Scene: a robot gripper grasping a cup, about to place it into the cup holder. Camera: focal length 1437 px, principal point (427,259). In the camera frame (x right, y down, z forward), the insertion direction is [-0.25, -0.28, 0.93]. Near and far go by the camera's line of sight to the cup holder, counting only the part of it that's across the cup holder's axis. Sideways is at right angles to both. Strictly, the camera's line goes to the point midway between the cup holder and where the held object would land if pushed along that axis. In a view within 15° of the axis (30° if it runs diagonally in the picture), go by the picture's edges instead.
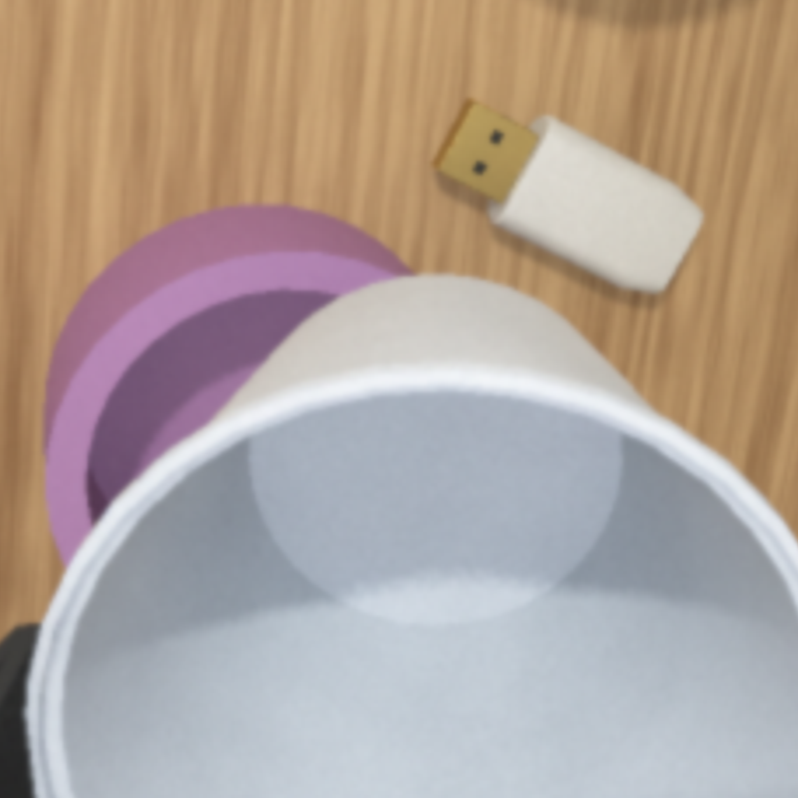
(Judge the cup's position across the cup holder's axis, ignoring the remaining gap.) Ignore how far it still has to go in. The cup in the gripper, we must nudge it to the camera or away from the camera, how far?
Away from the camera, 4.2 mm.

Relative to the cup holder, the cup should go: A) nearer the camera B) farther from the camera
B

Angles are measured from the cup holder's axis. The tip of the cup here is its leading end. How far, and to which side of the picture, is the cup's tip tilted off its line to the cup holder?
14° to the right

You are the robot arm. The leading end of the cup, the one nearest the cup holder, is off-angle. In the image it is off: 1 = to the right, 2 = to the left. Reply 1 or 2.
1

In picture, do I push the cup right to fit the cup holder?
No

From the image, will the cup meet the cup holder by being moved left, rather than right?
Yes

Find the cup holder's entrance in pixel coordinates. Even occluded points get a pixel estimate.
(282,471)

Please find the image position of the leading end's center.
(435,457)

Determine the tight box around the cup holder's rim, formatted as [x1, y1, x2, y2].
[86, 289, 464, 641]

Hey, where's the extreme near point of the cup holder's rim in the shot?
(197,312)

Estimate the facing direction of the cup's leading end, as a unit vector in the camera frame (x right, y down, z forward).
[0.00, -0.31, 0.95]

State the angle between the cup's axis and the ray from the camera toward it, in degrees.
26°

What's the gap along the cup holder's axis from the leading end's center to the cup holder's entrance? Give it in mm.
25.1 mm

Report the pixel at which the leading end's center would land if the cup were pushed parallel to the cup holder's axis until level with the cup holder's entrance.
(389,385)

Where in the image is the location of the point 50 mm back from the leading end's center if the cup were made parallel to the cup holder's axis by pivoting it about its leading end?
(576,677)
